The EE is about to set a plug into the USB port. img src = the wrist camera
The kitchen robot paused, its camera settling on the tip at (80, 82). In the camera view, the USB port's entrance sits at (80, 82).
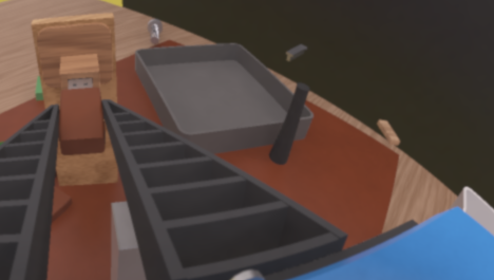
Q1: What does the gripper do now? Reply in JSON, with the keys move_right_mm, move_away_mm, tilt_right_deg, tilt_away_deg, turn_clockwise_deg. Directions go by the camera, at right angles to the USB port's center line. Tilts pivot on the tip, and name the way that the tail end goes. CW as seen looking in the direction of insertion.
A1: {"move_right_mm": 0.0, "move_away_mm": 0.0, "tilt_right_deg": 0, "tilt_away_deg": 0, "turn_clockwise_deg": 0}
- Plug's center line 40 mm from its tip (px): (82, 133)
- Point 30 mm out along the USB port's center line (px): (81, 117)
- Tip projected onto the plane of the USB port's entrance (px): (80, 82)
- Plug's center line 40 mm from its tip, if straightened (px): (81, 132)
